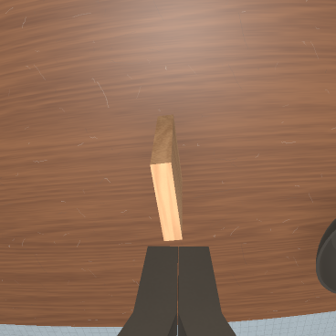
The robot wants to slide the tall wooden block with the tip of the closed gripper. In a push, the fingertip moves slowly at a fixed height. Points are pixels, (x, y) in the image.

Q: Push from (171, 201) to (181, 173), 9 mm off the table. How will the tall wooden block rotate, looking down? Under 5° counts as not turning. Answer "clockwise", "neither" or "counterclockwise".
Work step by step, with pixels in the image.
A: In the image, it goes mostly up.
The center of mass is at (168, 173). Projected to the push's height, it's at (170, 153).
The push's line passes right of the center of mass.
Pushing up, right of the center of mass, turns it counterclockwise.
Answer: counterclockwise
